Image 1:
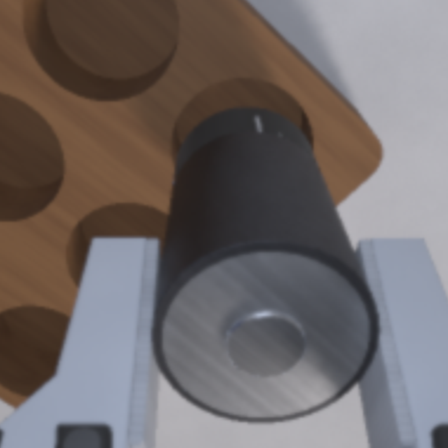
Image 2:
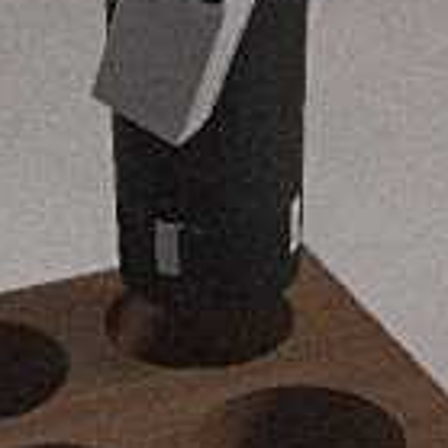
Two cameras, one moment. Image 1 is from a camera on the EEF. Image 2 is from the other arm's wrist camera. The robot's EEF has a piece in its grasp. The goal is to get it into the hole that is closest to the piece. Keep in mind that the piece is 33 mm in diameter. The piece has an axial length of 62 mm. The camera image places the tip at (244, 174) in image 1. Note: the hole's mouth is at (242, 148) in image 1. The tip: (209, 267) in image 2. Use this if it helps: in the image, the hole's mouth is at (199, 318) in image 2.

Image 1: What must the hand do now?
Shift the piece 2.2 mm nearer to the camera. Then slide it straight in.
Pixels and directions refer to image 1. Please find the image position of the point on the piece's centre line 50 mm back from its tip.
(260, 297)
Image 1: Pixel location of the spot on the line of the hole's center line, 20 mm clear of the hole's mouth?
(246, 180)
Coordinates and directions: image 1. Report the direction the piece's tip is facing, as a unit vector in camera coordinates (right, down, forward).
[0.00, -0.45, 0.89]
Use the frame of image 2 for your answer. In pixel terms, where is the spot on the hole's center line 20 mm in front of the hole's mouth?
(197, 222)
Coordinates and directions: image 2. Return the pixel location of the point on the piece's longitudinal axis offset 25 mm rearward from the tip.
(208, 140)
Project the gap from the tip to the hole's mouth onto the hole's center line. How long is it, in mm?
11.2 mm
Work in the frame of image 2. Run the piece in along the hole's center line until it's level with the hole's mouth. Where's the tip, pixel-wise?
(210, 320)
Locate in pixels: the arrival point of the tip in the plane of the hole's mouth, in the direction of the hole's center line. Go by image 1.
(242, 156)
